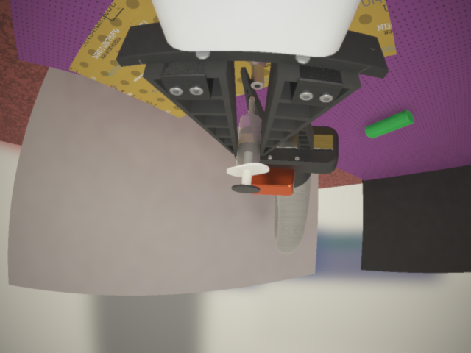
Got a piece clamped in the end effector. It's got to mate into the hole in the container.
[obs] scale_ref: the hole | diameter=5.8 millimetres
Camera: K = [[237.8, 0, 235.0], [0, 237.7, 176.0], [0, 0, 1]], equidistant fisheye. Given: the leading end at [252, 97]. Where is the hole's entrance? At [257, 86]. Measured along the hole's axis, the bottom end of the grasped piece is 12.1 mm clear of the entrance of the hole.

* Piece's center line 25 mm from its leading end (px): [250, 121]
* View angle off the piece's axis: 54°
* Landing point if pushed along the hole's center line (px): [252, 86]
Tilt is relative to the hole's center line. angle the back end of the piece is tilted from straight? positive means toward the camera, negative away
+5°
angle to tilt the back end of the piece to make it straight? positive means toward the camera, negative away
-5°
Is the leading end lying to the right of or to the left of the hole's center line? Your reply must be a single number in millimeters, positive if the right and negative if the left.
-4.2
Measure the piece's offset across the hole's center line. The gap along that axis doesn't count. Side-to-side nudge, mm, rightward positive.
4.2 mm
